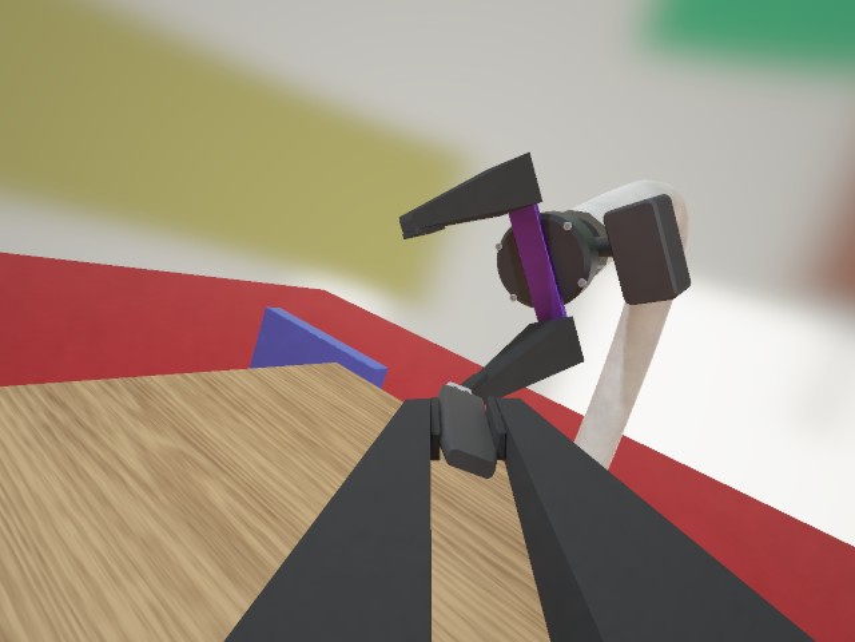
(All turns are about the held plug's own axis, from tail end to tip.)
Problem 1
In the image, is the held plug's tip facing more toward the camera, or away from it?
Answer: away
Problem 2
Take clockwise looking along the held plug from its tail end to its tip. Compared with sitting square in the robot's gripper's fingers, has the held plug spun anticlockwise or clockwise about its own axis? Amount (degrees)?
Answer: clockwise, 23 deg
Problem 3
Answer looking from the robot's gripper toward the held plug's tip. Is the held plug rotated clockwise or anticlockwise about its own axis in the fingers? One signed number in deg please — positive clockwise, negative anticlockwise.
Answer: +23
